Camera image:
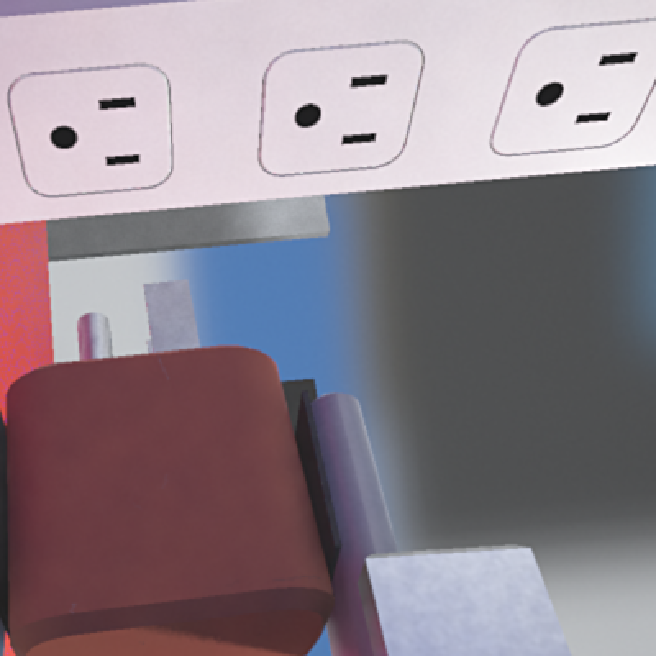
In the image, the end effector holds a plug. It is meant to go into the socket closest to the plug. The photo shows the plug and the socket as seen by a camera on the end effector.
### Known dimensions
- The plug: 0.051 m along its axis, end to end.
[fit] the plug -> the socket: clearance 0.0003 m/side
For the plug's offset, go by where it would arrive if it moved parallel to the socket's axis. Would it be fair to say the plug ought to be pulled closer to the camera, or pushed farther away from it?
pushed
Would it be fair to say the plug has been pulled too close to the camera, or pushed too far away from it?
pulled
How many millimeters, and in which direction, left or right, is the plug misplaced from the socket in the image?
4.2 mm, right
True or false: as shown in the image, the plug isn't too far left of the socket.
True
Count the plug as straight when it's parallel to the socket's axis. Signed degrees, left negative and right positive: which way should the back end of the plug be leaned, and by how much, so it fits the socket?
-1.9°
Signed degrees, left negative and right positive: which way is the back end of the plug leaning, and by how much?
+1.9°
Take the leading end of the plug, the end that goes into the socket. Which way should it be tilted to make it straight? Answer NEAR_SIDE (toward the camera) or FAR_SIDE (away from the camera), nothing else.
FAR_SIDE
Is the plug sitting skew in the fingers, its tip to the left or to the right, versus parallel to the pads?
left
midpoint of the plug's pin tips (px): (132, 316)
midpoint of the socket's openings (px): (94, 135)
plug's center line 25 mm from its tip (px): (150, 459)
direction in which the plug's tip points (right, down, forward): [-0.12, -0.83, 0.55]
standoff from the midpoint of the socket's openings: 55.1 mm
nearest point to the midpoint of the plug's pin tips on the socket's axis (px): (106, 348)
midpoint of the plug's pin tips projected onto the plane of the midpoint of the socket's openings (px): (113, 102)
